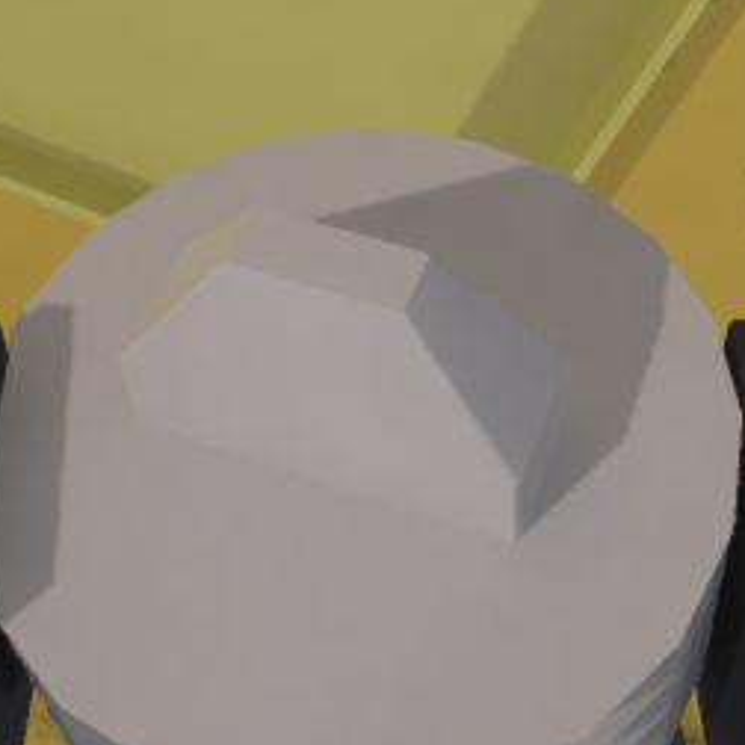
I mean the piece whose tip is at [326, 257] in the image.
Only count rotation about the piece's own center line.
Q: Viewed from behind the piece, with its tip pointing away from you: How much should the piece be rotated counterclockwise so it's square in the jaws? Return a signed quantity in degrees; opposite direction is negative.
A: -22

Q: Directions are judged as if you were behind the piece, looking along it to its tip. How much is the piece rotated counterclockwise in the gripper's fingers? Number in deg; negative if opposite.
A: 22
